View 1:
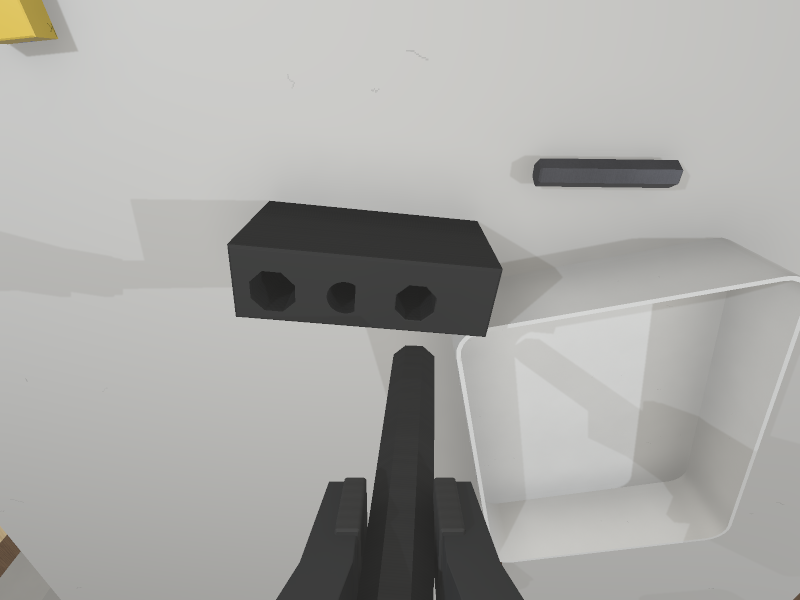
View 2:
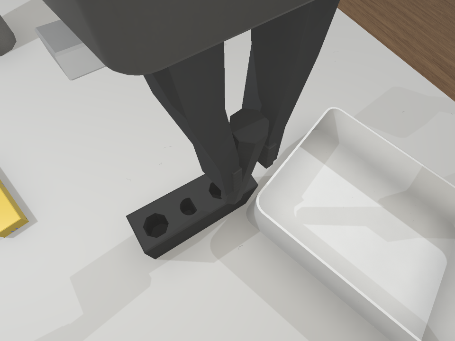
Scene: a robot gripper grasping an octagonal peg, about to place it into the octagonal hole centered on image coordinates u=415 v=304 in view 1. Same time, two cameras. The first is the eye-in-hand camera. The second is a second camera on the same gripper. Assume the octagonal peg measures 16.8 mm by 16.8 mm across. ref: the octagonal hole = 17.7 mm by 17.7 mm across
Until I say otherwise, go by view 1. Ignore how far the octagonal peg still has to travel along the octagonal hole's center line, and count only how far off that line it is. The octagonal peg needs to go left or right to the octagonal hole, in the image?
Right
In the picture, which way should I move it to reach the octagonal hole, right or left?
right
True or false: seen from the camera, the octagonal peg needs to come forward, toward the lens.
True
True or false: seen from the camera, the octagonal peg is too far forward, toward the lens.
False
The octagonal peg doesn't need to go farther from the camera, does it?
No, it doesn't.
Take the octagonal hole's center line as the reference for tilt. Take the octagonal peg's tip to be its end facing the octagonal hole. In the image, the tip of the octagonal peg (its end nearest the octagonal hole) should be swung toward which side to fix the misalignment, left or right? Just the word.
left
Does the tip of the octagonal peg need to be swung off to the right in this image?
No.
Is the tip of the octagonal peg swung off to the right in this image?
Yes.
